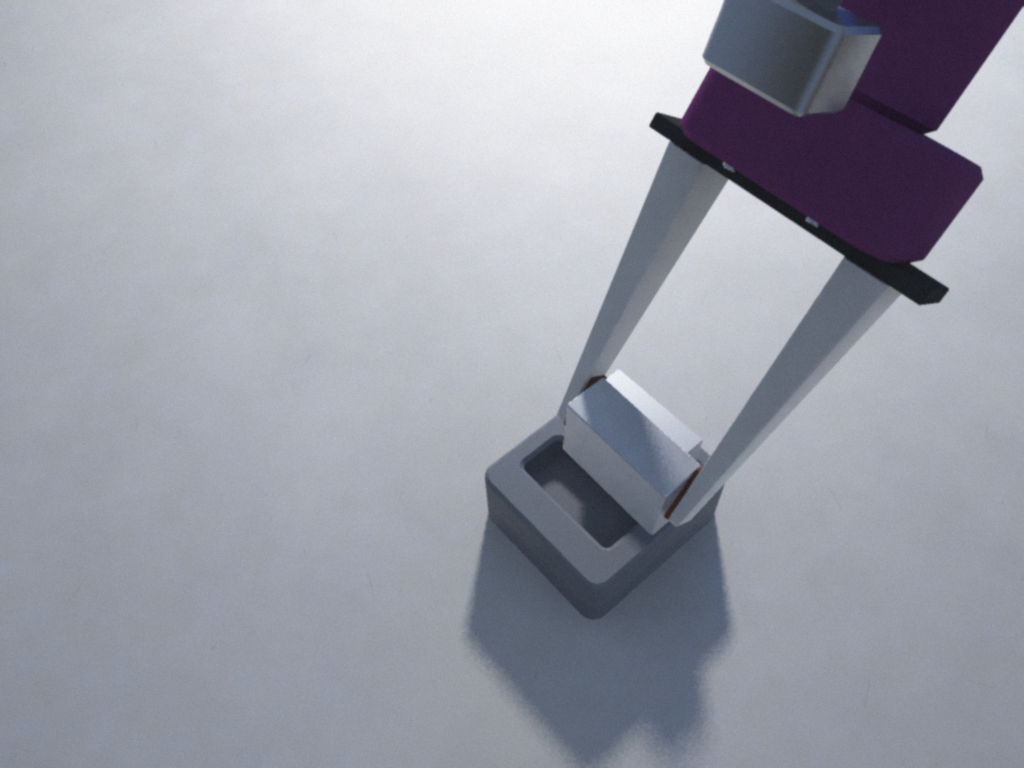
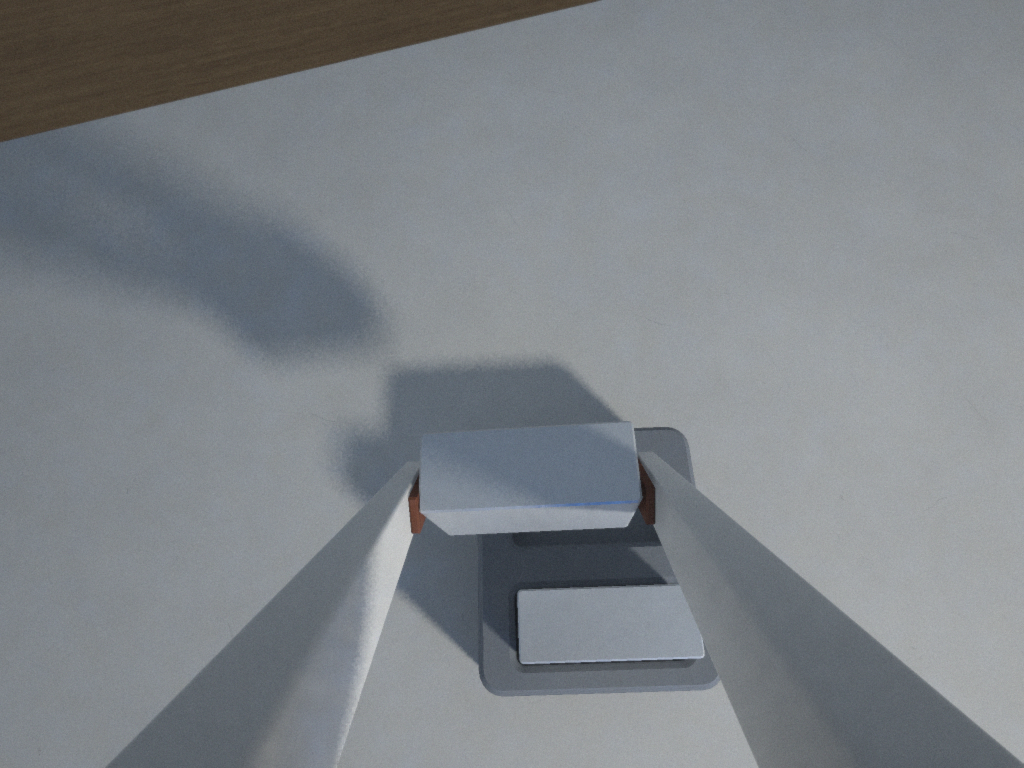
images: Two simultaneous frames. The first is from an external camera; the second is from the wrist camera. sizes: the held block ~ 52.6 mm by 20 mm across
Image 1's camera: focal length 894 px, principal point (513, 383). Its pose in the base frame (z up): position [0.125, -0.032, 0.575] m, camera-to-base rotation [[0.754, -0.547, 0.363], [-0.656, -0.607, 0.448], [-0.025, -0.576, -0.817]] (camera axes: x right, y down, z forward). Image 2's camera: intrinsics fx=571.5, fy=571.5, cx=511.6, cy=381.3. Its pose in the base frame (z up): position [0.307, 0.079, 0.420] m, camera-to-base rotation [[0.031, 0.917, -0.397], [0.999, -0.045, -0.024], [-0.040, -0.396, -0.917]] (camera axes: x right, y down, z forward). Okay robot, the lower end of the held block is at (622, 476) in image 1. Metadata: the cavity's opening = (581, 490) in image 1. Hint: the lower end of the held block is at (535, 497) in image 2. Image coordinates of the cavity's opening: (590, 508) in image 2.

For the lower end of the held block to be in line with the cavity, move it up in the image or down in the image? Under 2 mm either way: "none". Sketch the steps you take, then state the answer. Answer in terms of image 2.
Lower end at (535, 497), cavity at (590, 508)
Gap along the axis ≈ 35.4 mm
Pushed straight in, it lands at (535, 518)
Its miss has a component of 9.6 px down in the image
Scale that way ≈ 2.86 px/mm
Offset = 9.6 / 2.86 = 3.4 mm
Answer: up
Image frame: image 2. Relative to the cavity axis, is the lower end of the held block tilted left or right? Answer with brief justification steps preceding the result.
Lower end at (535, 497)
30 mm back along its center line: (528, 471)
If it were straight, that would be at (534, 471)
The difference has a component of 6.3 px left
At about 4.04 px/mm, that's 6.3 / 4.04 = 1.6 mm
Its back end leans asin(1.6 / 30) = 3° that way, so its lower end points right
Answer: right
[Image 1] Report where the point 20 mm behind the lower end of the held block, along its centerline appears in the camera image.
(628, 453)
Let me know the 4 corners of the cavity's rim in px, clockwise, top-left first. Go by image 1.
(521, 465), (558, 436), (644, 516), (606, 548)
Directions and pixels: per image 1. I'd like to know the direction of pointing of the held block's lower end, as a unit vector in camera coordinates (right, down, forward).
[-0.01, 0.54, 0.84]
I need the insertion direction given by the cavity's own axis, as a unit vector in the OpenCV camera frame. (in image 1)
[0.03, 0.58, 0.82]
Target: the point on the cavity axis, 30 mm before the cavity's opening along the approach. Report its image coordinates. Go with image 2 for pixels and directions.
(599, 489)
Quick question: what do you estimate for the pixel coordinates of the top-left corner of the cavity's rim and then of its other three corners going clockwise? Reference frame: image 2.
(510, 478), (666, 472), (675, 539), (512, 545)
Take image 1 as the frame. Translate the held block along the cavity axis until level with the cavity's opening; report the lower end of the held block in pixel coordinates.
(616, 515)
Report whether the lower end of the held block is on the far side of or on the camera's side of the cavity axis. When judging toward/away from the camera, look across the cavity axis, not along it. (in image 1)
camera's side
